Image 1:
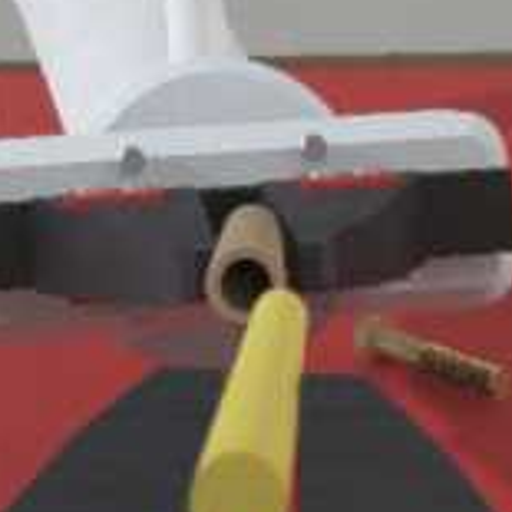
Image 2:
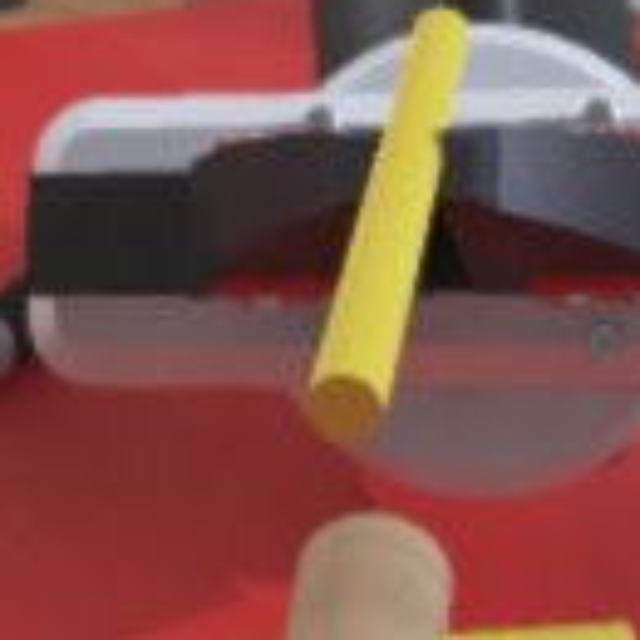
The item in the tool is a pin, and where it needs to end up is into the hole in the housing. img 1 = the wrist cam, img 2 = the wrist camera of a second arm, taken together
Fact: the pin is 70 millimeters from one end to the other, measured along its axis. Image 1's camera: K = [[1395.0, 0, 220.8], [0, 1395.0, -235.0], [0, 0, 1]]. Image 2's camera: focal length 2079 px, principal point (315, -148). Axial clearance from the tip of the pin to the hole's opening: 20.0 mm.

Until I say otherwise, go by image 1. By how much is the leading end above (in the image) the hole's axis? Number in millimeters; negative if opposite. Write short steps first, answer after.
Leading end at (280, 317), hole at (246, 285)
Gap along the axis ≈ 20.0 mm
Pushed straight in, it lands at (279, 291)
Its miss has a component of 6.1 px down in the image
Scale that way ≈ 8.61 px/mm
Offset = 6.1 / 8.61 = 0.7 mm
=> -0.7
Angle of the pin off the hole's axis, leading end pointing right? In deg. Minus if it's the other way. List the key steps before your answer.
Leading end at (280, 317)
50 mm back along its center line: (256, 425)
If it were straight, that would be at (285, 425)
The difference has a component of 29.0 px left
At about 13.51 px/mm, that's 29.0 / 13.51 = 2.1 mm
Its tail end leans asin(2.1 / 50) = 2° that way, so its leading end points right
=> 2
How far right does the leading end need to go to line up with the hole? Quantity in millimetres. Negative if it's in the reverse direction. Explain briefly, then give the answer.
Leading end at (280, 317), hole at (246, 285)
Gap along the axis ≈ 20.0 mm
Pushed straight in, it lands at (279, 291)
Its miss has a component of 33.2 px right
Scale that way ≈ 8.14 px/mm
Offset = 33.2 / 8.14 = 4.1 mm
=> -4.1
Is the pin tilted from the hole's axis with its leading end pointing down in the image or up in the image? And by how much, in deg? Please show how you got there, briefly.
Leading end at (280, 317)
50 mm back along its center line: (256, 425)
If it were straight, that would be at (285, 425)
The difference has a component of 0.4 px up in the image
At about 14.6 px/mm, that's 0.4 / 14.6 = 0.0 mm
Its tail end leans asin(0.0 / 50) = 0° that way
=> 0°
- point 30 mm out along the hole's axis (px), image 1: (241, 325)
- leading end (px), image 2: (344, 408)
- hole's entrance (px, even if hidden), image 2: (375, 574)
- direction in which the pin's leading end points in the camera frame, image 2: [-0.16, 0.31, -0.94]
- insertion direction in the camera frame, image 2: [-0.12, 0.31, -0.94]
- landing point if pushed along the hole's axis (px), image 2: (313, 581)
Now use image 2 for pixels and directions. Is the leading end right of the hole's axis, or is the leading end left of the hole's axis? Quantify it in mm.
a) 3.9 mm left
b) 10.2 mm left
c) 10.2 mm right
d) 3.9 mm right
a
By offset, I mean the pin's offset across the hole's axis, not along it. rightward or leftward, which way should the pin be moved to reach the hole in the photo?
rightward
